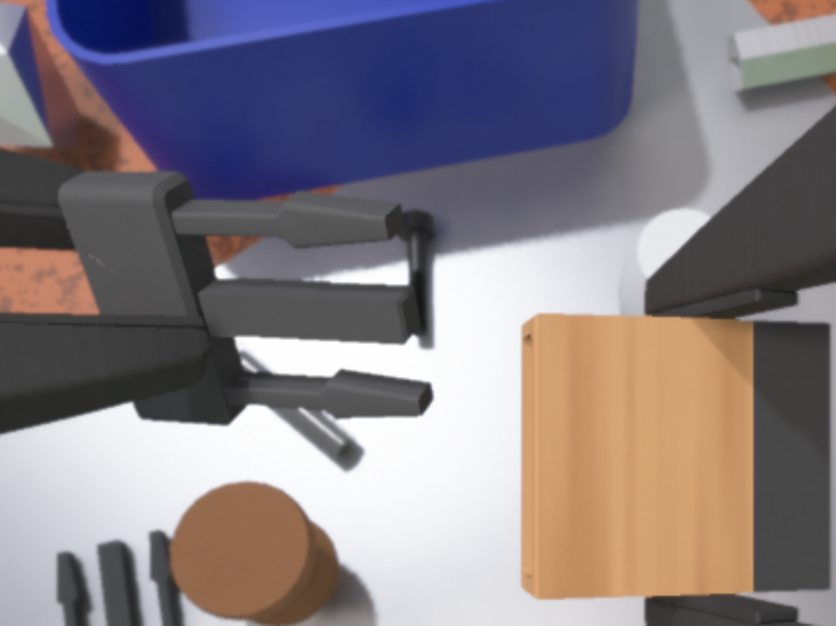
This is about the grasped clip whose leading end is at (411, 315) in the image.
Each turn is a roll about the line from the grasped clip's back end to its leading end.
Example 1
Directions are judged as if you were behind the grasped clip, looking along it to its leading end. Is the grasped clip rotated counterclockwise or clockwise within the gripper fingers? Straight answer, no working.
Counterclockwise
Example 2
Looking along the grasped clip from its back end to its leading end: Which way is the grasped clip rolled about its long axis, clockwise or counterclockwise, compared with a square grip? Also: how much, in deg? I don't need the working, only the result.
Counterclockwise, 30°
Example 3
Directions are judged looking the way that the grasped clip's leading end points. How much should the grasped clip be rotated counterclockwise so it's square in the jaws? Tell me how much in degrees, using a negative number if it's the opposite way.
-30
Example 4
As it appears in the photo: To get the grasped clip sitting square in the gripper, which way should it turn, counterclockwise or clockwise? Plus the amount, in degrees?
Counterclockwise, 30°
